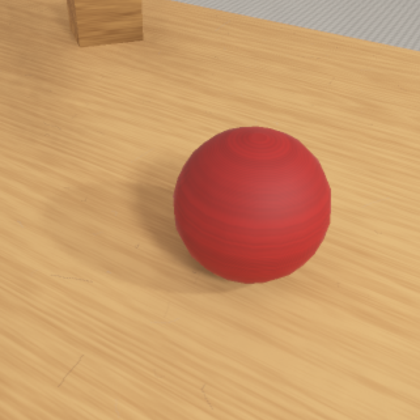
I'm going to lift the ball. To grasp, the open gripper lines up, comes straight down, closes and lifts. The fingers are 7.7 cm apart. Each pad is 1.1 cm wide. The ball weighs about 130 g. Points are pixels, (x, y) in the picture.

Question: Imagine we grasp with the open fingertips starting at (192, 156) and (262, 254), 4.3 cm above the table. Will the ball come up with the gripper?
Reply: Yes
